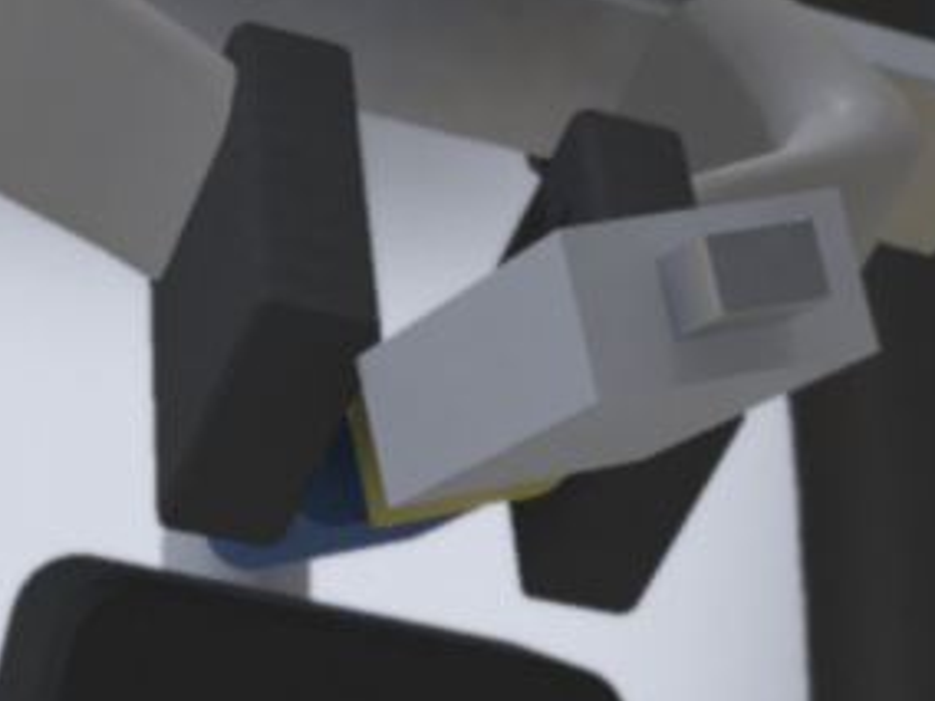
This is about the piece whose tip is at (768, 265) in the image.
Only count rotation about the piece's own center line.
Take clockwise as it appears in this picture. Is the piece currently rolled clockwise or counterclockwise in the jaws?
Counterclockwise
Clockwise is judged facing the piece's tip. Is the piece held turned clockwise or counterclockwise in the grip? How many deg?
21° counterclockwise
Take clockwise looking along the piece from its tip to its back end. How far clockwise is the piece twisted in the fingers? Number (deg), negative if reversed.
-21
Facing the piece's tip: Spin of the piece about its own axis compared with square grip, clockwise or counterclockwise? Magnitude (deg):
21° counterclockwise
